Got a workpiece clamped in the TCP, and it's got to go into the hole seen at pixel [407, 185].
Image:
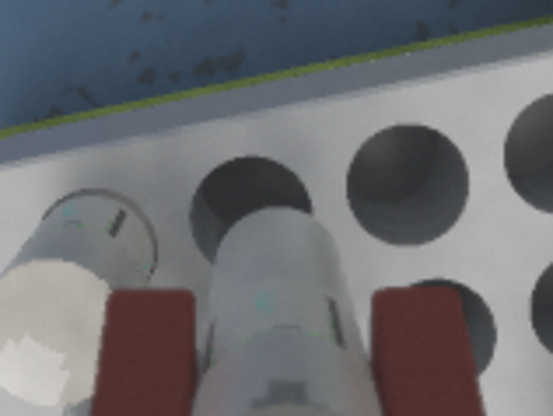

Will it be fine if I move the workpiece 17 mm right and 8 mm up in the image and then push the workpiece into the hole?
Yes. It's already straight, so go ahead.
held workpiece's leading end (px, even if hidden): x=278, y=268
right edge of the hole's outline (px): x=469, y=185
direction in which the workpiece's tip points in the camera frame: [-0.01, -0.24, 0.97]
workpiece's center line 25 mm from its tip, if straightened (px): x=281, y=313
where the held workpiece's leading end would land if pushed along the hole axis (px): x=276, y=244
